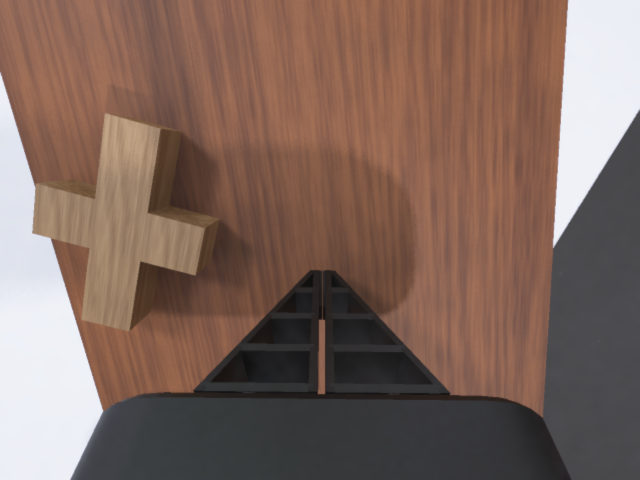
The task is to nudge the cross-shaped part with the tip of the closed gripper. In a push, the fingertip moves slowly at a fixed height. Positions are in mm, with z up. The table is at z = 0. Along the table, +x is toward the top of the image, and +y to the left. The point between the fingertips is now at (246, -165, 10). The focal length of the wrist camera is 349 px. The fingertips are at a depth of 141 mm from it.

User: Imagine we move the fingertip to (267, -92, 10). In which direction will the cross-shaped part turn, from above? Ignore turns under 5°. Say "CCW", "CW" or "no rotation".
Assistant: no rotation

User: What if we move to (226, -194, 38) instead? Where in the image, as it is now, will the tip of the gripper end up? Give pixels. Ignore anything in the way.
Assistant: (406, 363)

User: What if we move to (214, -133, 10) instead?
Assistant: (246, 349)

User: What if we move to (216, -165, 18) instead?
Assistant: (322, 356)

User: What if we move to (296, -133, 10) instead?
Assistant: (235, 151)
